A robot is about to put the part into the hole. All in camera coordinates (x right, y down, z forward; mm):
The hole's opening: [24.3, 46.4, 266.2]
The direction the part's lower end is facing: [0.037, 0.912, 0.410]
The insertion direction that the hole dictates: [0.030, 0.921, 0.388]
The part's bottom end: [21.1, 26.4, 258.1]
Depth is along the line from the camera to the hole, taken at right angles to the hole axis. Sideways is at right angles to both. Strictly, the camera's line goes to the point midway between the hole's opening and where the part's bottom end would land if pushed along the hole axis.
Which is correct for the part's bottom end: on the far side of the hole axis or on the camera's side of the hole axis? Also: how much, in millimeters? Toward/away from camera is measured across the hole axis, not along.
0 mm
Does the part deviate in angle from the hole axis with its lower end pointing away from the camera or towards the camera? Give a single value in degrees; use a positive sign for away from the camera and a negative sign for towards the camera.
1
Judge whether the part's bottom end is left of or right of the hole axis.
left
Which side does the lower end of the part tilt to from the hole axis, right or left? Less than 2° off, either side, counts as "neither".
neither
